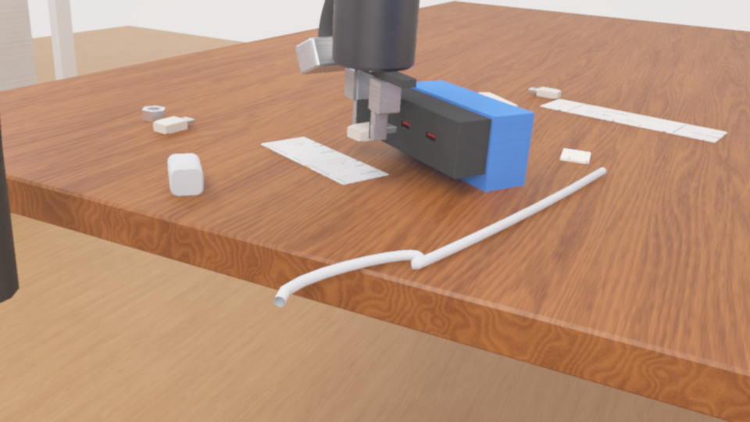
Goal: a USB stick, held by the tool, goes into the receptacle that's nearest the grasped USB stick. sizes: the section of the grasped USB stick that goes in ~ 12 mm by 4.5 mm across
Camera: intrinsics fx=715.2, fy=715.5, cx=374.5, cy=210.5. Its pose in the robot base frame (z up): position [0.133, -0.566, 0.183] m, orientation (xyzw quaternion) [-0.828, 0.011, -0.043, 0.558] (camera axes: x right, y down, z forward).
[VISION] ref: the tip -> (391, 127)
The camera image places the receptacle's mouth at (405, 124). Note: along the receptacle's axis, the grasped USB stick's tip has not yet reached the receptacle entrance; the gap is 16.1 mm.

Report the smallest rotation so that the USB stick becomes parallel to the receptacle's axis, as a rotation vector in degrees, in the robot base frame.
[0, 0, -8]
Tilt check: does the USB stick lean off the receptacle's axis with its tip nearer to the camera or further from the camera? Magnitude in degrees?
7.7 deg further
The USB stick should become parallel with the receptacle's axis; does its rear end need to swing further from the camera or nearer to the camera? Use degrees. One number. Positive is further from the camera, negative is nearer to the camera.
7.7
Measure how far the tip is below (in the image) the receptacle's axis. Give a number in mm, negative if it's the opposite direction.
1.1
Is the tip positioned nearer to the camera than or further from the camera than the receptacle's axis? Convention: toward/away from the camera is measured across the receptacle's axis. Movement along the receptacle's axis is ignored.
nearer
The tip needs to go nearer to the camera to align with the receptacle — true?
no
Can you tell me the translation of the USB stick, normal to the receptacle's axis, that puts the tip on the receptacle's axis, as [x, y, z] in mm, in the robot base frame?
[-2.3, 4.6, -0.5]
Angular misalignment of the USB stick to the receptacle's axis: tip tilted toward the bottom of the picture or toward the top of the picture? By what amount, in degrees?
2.7 deg up
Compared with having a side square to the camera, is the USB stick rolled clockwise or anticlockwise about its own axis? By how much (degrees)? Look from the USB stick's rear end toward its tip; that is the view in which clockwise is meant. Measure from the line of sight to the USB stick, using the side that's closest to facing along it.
Can't tell exactly from this view: probably between 36.0 deg clockwise and 8.0 deg clockwise. A closer look or another angle would help.
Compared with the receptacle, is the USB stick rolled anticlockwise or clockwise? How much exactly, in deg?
Can't tell exactly from this view: somewhere between 24.0 deg clockwise and 5.0 deg anticlockwise. I'd look again from closer, or from another side.
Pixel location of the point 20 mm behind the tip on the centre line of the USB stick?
(371, 130)
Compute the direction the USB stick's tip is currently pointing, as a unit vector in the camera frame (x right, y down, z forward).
[0.78, -0.20, 0.60]
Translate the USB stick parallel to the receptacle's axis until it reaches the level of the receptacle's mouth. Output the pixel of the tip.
(408, 125)
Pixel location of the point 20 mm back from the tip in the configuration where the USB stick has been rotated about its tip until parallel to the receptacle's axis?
(369, 129)
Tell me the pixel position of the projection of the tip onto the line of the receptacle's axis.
(387, 126)
